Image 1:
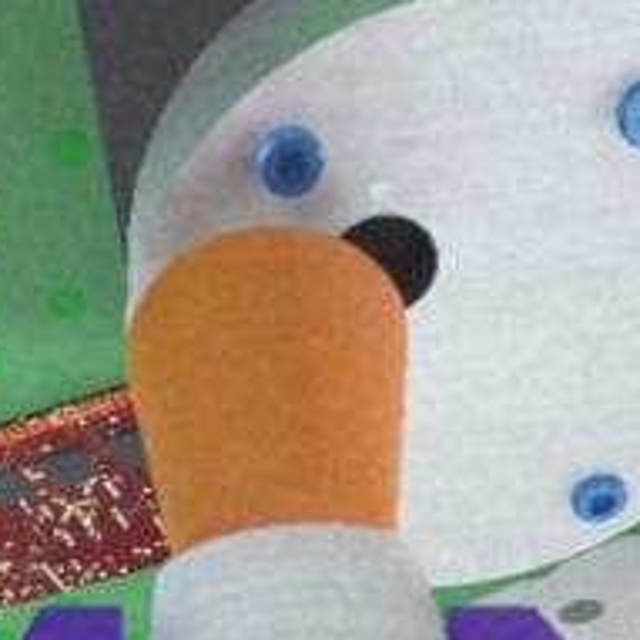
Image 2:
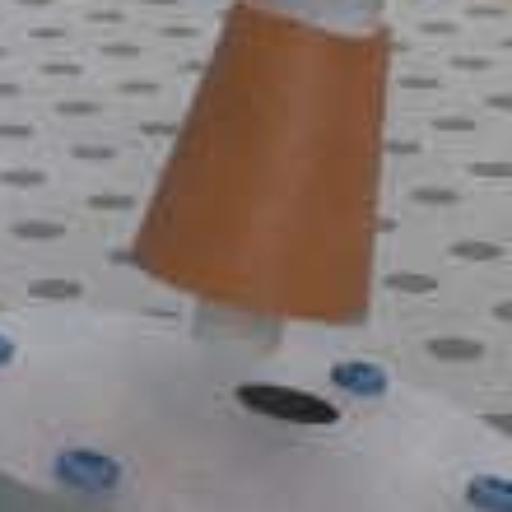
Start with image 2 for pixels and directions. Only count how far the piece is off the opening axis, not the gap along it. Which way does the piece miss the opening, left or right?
left
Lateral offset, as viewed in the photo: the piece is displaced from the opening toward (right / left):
Left
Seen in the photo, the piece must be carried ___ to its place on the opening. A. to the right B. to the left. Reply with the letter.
A
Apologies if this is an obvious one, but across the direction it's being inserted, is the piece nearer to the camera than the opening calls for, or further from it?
further
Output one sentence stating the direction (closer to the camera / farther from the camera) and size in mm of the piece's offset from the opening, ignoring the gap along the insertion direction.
The piece is 10.4 mm farther from the camera.
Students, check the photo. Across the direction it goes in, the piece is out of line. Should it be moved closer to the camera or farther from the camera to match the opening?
Closer
